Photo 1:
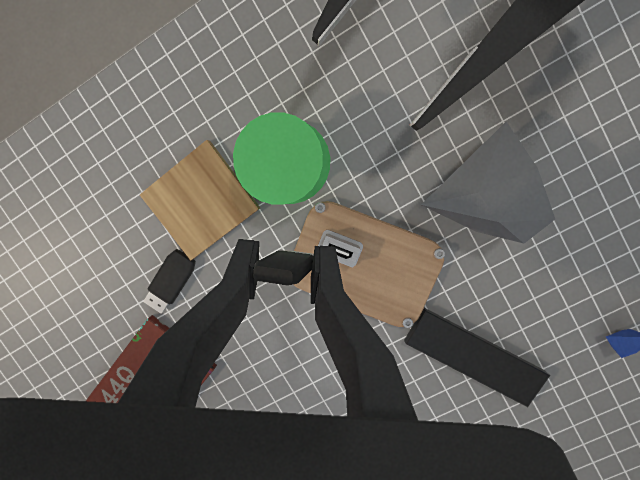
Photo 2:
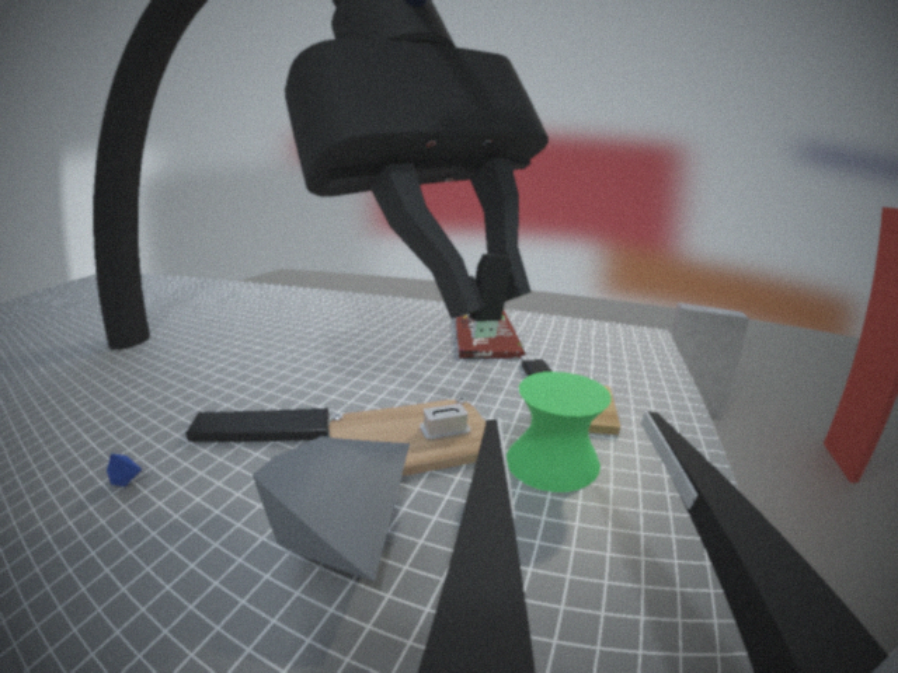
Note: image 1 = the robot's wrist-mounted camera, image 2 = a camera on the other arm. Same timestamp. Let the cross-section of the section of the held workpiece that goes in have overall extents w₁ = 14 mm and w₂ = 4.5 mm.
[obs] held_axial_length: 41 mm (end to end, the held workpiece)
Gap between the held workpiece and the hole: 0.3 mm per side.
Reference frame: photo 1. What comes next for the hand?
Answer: Tilt the held workpiece's tail end 7° to the right and 2° toward the bottom of the picture, pivoting on its tip. Turn it 15° clockwise, as seen from its tail end. Move the held workpiece 18.6 mm to the right and 5.6 mm toward the bottom of the picture. Then push it straight in.
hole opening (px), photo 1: (339, 251)
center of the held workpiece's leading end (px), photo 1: (299, 256)
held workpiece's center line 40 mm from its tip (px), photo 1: (273, 274)
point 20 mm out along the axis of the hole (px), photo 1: (339, 259)
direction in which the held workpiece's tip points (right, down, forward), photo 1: [0.20, -0.12, 0.97]
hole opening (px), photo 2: (445, 411)
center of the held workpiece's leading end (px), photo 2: (482, 336)
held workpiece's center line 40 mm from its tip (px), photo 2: (495, 257)
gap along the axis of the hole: 39.5 mm
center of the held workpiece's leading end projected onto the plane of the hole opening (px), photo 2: (478, 404)
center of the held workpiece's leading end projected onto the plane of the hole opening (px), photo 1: (306, 241)
